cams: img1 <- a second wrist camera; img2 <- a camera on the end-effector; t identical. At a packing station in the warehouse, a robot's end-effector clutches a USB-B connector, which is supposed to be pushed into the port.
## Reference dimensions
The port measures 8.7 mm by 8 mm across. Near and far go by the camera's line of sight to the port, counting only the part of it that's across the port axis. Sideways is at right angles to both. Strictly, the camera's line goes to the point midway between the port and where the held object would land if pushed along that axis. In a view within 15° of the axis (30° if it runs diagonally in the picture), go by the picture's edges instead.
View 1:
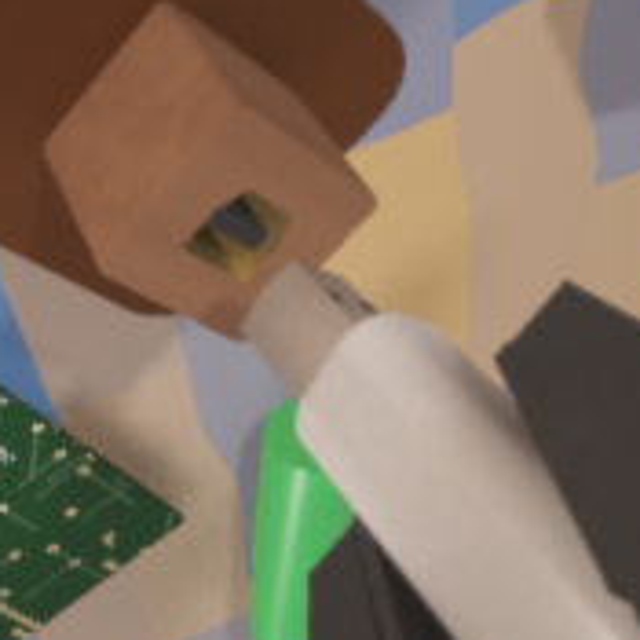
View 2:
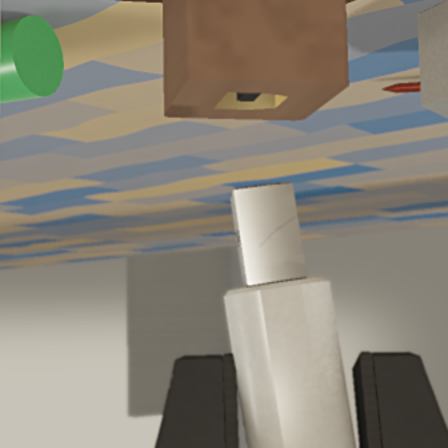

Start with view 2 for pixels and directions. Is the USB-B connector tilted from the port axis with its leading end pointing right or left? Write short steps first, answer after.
Leading end at [260, 188]
30 mm back along its center line: [298, 433]
If it were straight, that would be at [267, 435]
The difference has a component of 31.8 px right
At about 8.33 px/mm, that's 31.8 / 8.33 = 3.8 mm
Its rear end leans asin(3.8 / 30) = 7° that way, so its leading end points left
Answer: Left
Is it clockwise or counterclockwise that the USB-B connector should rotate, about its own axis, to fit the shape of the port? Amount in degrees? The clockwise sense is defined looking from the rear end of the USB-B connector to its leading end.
Clockwise, 10°
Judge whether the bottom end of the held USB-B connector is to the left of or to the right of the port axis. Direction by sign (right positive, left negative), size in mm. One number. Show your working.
Leading end at [260, 188], port at [251, 101]
Gap along the axis ≈ 11.2 mm
Pushed straight in, it lands at [258, 101]
Its miss has a component of 7.2 px right
Scale that way ≈ 7.93 px/mm
Offset = 7.2 / 7.93 = 0.9 mm
Answer: 0.9
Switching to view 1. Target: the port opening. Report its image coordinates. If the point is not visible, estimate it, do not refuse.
[242, 234]
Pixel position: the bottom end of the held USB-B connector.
[295, 302]
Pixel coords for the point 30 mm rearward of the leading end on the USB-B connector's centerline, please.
[504, 535]
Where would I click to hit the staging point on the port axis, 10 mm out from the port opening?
[284, 302]
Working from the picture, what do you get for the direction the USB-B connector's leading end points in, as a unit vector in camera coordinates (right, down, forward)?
[-0.35, -0.56, 0.75]
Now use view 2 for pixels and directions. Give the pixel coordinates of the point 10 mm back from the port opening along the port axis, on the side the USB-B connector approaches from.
[253, 179]
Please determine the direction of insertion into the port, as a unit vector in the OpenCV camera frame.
[-0.02, -0.99, 0.14]
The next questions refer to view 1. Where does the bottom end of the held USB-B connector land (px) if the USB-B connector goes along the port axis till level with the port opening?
[246, 226]
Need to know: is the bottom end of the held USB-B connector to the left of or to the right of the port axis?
Right
